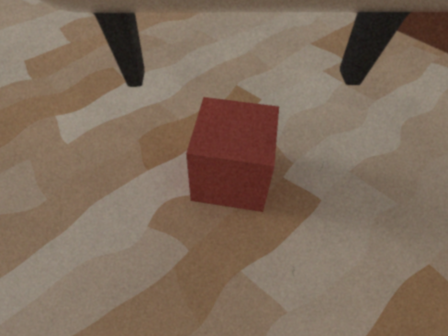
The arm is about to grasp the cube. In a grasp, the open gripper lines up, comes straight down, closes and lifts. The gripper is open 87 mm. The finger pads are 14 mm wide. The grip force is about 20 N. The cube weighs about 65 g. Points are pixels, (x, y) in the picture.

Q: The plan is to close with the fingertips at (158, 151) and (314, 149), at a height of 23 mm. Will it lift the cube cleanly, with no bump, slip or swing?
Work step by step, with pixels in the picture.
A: Way in: clear.
The fingers overlap it by 19 mm from their tips.
Width at the pads: 44 mm
Once gripped, the pads press on it about 10° from head-on.
Weight: about 65 g
Center of mass: (233, 155), 2 mm horizontally from the middle of where it's gripped
The pads can hold that.
Answer: Yes
